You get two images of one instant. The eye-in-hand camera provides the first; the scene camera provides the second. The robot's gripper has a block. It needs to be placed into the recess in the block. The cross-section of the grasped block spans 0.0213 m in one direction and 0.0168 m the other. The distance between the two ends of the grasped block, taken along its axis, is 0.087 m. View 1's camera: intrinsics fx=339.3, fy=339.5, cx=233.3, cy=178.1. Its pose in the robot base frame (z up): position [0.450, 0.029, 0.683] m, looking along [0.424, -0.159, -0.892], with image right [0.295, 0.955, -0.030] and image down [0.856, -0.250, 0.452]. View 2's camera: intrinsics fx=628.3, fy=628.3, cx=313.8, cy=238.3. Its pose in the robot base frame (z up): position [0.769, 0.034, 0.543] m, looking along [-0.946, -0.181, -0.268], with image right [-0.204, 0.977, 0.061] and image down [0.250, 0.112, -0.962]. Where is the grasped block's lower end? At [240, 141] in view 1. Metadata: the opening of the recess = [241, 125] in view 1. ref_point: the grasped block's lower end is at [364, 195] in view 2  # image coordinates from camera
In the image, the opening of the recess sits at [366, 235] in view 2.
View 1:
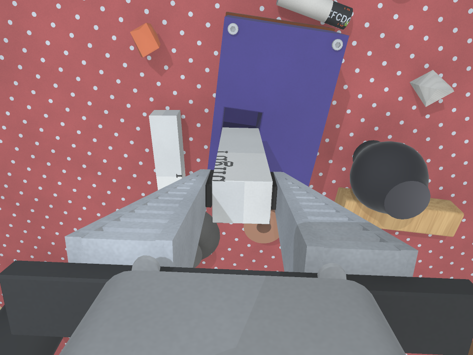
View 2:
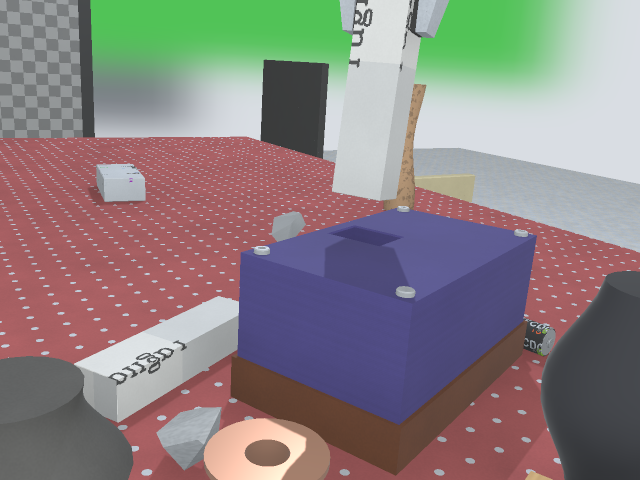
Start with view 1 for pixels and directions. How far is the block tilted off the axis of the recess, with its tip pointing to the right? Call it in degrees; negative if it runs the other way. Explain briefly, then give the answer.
Tip at [240, 141]
50 mm back along its center line: [240, 169]
If it were straight, that would be at [238, 179]
The difference has a component of 1.8 px to the right
At about 2.16 px/mm, that's 1.8 / 2.16 = 0.8 mm
Its tail end leans asin(0.8 / 50) = 1° that way, so its tip points to the left
=> -1
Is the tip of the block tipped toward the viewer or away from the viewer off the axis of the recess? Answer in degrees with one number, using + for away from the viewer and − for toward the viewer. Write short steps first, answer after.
If it were straight, the block would be seen about 21° from end-on
It's seen about 15° from end-on
Its tail end leans 21 - 15 = 6° toward the viewer, so its tip points away from the viewer
=> 6
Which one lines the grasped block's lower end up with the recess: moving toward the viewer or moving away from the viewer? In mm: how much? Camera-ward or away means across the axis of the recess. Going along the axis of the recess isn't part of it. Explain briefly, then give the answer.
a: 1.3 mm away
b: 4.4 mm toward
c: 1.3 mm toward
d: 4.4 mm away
View 1: tip at [240, 141], recess at [241, 125]
View 2: tip at [364, 195], recess at [366, 235]
Let g be the gap along the axis, d the offset away from view 1's camera, and s the offset to the right in view 1
s ≈ -0.4 mm
In view 1 it looks 9.6 mm out along the axis: 0.31 g + 0.95 d = 9.6
In view 2 it looks 16.0 mm out along the axis: 0.97 g - 0.23 d - 0.11 s = 16.0
Solving: g = 17.5 mm, d = 4.4 mm
=> b
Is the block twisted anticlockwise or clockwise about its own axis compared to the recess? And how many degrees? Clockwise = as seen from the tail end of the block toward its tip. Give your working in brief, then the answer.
Across its tip, its midline runs from [222, 141] to [257, 142]
Matched to the recess, that would run from [222, 139] to [257, 144]
So it's rolled about 7° anticlockwise
=> anticlockwise, 7°
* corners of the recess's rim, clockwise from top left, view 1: [224, 107], [262, 113], [257, 142], [220, 137]
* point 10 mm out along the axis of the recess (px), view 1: [241, 130]
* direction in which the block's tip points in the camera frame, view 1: [0.01, -0.36, 0.93]
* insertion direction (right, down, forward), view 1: [0.03, -0.45, 0.89]
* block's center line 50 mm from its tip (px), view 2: [382, 69]
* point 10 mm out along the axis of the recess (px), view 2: [368, 212]
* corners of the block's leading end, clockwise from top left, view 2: [331, 191], [350, 190], [396, 199], [379, 201]
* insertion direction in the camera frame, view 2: [-0.06, 0.96, 0.27]
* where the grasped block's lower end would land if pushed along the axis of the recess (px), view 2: [360, 237]
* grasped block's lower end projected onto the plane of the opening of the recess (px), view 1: [240, 131]
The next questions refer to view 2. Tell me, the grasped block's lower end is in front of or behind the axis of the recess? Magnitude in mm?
in front, 3.9 mm
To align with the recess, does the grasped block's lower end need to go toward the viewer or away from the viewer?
away
